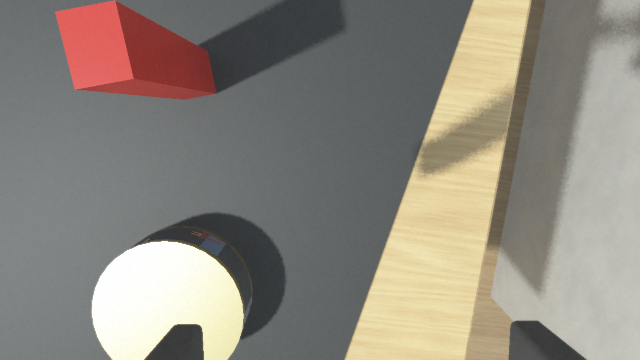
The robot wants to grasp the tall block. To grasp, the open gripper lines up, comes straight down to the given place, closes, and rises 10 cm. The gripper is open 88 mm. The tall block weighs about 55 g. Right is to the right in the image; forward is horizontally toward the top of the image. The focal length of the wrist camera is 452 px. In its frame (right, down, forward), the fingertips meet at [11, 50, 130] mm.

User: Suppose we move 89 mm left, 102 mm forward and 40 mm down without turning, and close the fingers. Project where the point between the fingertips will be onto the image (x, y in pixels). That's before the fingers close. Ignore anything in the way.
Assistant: [91, 14]

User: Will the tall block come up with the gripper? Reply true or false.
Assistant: true

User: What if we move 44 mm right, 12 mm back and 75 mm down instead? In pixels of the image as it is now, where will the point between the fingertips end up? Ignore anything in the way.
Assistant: [438, 291]

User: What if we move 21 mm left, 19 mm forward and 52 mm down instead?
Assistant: [294, 238]

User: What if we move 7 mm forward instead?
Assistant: [356, 330]
